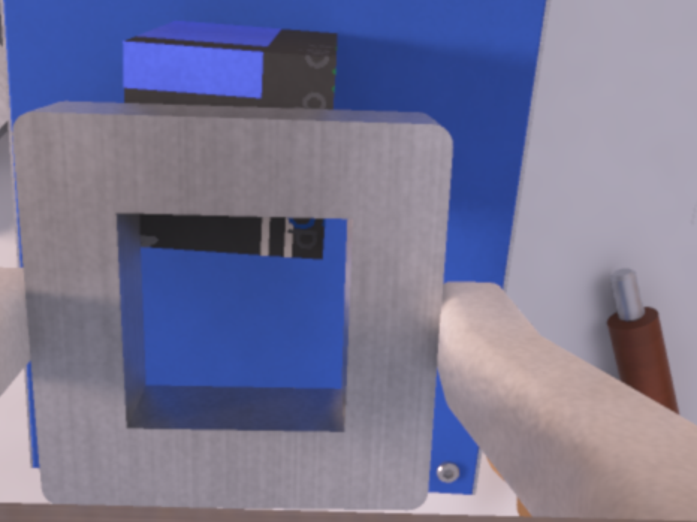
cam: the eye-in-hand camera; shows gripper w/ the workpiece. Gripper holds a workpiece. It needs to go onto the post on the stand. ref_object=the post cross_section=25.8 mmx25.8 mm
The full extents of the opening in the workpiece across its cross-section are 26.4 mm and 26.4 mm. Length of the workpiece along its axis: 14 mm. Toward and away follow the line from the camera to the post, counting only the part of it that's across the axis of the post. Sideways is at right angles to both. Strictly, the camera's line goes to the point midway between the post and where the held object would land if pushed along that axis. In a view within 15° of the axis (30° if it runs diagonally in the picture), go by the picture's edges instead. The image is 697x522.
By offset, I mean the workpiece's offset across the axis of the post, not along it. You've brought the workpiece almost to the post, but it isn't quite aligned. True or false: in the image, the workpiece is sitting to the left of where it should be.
False
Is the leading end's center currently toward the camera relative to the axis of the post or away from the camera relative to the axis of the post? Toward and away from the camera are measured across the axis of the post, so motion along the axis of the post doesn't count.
Away
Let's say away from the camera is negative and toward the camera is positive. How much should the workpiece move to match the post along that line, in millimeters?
+15.7 mm
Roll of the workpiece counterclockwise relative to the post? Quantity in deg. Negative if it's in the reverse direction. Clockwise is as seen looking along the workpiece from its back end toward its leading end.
2
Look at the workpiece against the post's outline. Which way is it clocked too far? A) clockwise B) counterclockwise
B
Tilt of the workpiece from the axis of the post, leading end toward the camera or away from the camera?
Away
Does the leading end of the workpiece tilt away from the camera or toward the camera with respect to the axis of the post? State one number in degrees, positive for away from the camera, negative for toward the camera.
4
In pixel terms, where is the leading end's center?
(244, 293)
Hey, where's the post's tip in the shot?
(227, 155)
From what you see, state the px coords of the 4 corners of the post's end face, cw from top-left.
(122, 41), (336, 57), (322, 259), (126, 246)
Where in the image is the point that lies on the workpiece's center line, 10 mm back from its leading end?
(238, 317)
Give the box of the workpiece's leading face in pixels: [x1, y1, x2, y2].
[46, 100, 437, 460]
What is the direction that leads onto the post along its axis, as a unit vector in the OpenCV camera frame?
[-0.01, -0.38, 0.93]
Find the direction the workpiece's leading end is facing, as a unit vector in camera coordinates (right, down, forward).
[-0.03, -0.32, 0.95]
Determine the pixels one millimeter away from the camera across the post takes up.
7.8
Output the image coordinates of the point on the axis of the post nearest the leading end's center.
(225, 159)
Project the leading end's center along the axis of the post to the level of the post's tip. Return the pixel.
(245, 287)
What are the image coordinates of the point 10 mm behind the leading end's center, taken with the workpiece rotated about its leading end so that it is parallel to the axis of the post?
(235, 322)
